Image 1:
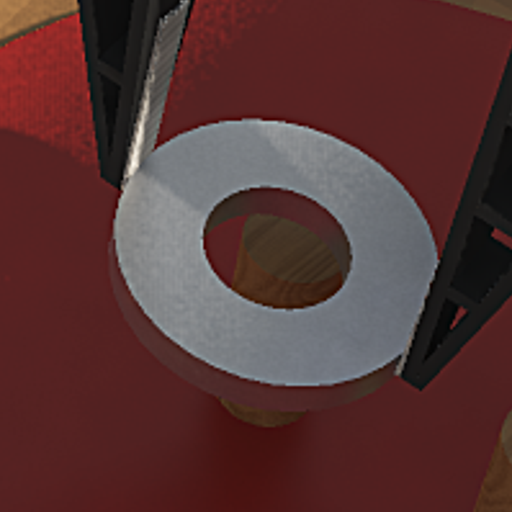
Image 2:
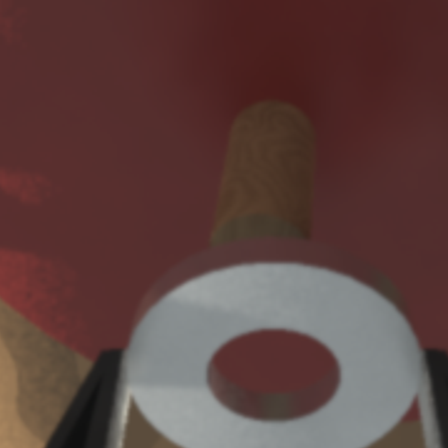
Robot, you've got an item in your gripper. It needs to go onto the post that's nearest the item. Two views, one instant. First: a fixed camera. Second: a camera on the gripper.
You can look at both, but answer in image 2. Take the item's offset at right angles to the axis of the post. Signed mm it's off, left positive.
-4 mm
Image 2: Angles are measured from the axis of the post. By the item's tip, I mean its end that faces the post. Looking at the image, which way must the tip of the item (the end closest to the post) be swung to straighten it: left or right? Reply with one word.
right
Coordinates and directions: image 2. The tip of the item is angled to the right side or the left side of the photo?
It is angled to the left side.
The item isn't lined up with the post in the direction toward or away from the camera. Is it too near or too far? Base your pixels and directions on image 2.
Too far
